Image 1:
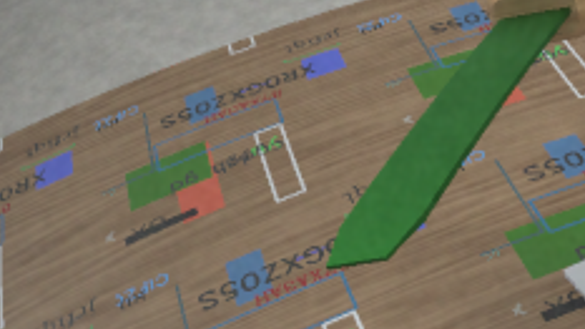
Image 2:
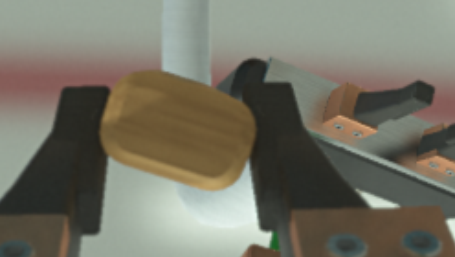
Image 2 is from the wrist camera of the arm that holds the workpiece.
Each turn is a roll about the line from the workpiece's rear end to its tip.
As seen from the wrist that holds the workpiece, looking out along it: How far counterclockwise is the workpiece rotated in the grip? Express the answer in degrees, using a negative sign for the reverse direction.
-19
